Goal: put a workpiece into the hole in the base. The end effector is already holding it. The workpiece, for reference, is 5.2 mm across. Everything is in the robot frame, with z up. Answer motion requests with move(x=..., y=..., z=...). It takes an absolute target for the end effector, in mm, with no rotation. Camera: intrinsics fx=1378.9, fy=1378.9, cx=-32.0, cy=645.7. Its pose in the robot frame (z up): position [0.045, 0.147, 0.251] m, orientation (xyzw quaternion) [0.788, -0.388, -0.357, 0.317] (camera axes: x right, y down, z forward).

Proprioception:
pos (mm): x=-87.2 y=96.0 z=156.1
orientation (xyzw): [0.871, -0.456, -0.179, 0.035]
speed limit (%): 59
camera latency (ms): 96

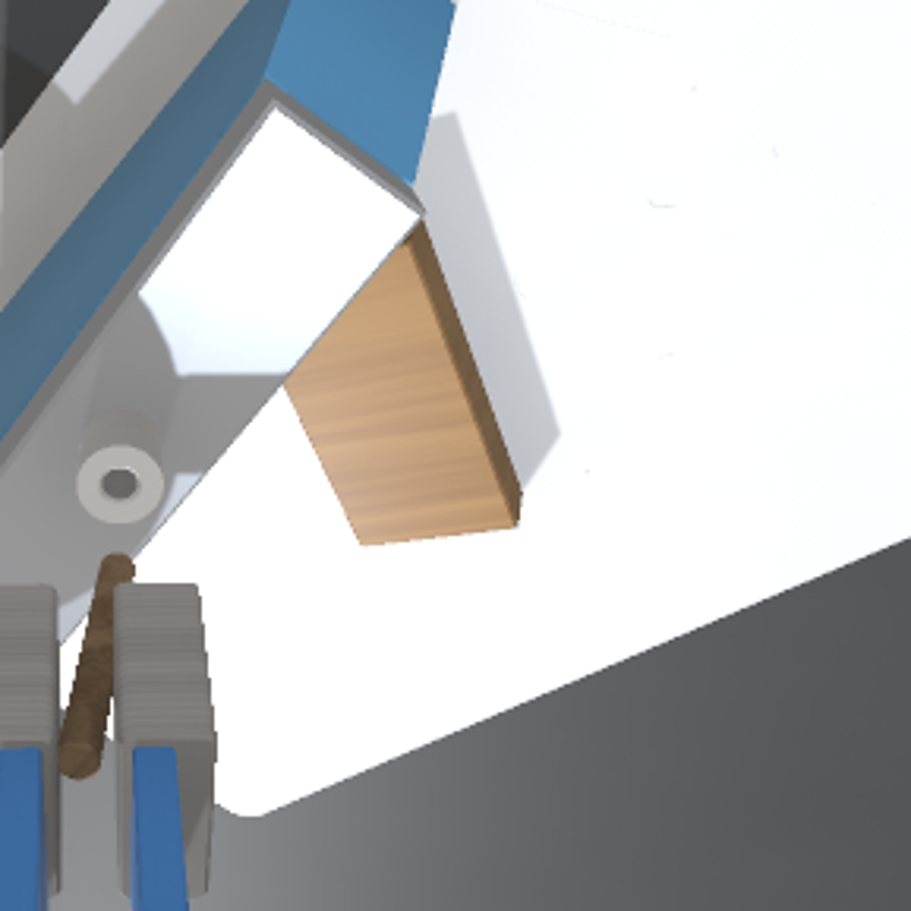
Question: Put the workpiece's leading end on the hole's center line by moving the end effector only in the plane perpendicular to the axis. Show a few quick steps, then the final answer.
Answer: Now at x=-87.2 y=96.0 z=156.1
Move by x=1.2 y=0.8 z=-0.6
x: -87.2 + 1.2 = -86.0
y: 96.0 + 0.8 = 96.8
z: 156.1 - 0.6 = 155.5
=> move(x=-86.0, y=96.8, z=155.5)
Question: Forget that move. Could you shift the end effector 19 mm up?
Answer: move(x=-87.2, y=96.0, z=175.1)
